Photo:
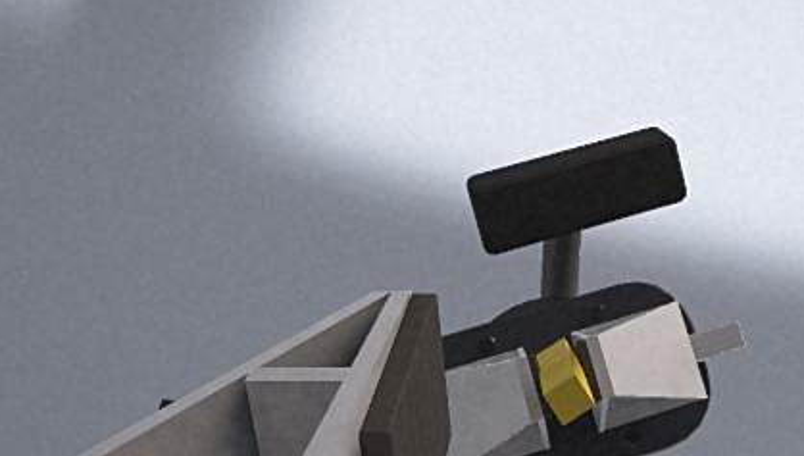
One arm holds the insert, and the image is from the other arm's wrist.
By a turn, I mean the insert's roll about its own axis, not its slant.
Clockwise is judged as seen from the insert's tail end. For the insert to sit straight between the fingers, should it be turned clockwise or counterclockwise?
counterclockwise

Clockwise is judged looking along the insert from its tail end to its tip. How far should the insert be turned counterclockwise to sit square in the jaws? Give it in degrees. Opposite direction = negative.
17

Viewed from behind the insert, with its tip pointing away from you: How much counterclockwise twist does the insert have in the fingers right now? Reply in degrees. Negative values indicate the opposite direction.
-17
